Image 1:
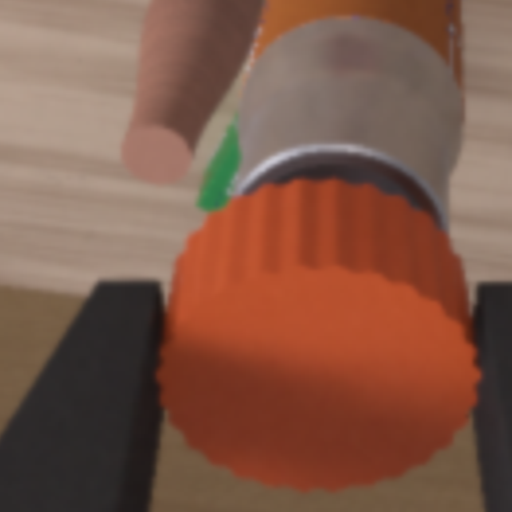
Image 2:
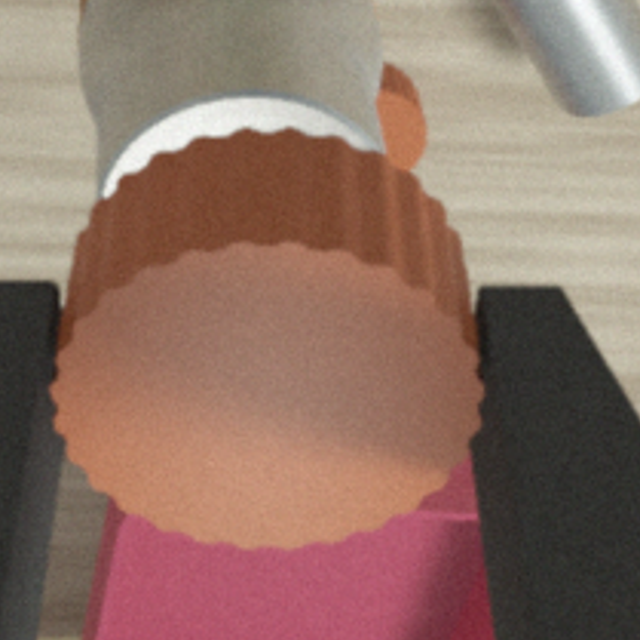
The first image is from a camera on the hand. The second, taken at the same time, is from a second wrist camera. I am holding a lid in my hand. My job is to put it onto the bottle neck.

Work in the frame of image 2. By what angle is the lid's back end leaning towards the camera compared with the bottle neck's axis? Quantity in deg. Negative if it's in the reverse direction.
1
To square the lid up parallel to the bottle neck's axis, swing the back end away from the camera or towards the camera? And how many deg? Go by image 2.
1° away
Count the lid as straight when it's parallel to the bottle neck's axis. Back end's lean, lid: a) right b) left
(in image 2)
b
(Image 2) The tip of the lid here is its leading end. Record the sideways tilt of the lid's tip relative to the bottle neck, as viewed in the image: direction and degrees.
Right, 4°
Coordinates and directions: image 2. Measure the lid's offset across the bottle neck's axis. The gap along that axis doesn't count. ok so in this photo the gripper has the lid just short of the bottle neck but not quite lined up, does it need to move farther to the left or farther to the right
farther to the left
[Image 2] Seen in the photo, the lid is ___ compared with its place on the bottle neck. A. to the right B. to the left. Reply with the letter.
A
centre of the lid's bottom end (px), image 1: [319, 296]
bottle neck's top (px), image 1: [337, 239]
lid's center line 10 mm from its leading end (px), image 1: [318, 366]
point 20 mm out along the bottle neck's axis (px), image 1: [322, 367]
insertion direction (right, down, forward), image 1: [0.07, -0.58, 0.81]
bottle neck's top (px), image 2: [246, 215]
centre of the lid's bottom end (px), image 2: [268, 286]
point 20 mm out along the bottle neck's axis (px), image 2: [263, 393]
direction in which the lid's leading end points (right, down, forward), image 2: [-0.01, -0.59, 0.81]
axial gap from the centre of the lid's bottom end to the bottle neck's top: 9.2 mm
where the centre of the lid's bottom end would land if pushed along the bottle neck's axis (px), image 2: [260, 210]
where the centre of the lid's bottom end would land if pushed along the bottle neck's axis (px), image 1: [326, 241]
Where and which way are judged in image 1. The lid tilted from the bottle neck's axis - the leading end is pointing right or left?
left
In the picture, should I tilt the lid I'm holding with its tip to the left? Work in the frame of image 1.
No
